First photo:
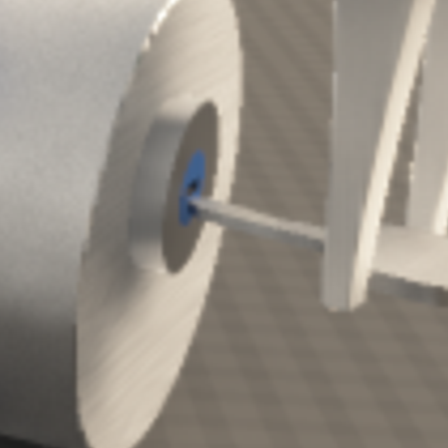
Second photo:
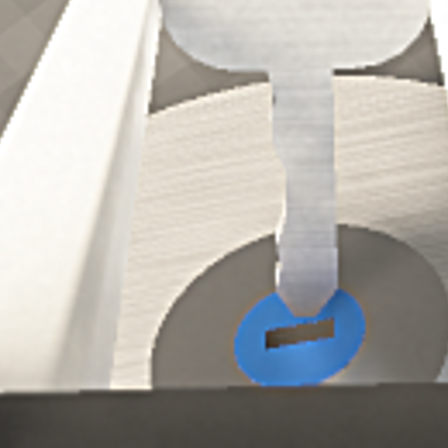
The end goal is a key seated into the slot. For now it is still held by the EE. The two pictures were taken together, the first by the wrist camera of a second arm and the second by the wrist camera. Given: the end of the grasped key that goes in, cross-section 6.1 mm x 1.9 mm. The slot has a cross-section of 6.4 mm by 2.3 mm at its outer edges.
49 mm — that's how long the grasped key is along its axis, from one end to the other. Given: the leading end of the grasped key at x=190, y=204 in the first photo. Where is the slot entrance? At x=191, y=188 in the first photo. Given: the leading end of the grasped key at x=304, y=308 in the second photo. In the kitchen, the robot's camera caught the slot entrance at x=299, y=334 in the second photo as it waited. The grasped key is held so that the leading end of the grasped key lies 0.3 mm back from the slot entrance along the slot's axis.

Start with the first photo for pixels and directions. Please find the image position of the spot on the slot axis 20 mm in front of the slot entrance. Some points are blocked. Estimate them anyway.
x=317, y=212

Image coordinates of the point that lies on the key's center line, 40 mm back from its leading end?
x=434, y=268

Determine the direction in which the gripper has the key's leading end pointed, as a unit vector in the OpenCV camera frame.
[-0.80, -0.28, 0.53]

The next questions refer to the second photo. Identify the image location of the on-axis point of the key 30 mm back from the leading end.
x=295, y=19

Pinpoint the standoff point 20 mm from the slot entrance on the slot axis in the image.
x=251, y=146

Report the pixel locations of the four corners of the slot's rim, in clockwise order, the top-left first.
x=264, y=330, x=333, y=318, x=334, y=337, x=264, y=350

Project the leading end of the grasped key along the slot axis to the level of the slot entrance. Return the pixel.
x=305, y=311

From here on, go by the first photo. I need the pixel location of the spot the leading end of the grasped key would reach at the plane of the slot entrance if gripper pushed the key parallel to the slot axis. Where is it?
x=188, y=204

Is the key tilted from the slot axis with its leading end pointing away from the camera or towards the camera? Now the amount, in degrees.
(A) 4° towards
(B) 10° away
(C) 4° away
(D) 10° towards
B

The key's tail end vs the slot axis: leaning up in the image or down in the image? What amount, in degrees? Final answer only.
down, 3°
